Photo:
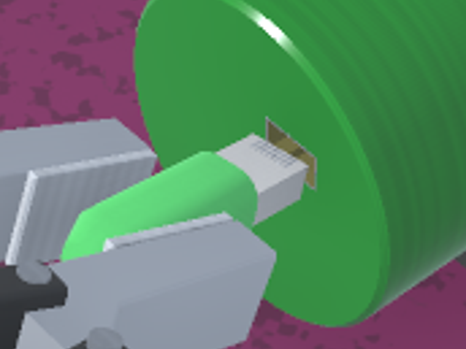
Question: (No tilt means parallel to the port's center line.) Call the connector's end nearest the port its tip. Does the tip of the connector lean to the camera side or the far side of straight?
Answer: It leans to the far side, by 20°.
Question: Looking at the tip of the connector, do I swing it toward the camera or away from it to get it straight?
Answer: Toward
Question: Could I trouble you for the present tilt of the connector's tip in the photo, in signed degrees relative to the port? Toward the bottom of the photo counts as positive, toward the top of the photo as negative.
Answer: +2°
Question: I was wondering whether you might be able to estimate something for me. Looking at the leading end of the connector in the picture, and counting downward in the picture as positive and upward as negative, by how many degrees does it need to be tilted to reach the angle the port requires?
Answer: -2°
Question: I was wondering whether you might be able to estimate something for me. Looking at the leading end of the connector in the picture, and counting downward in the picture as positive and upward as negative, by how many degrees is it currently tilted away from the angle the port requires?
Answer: +2°
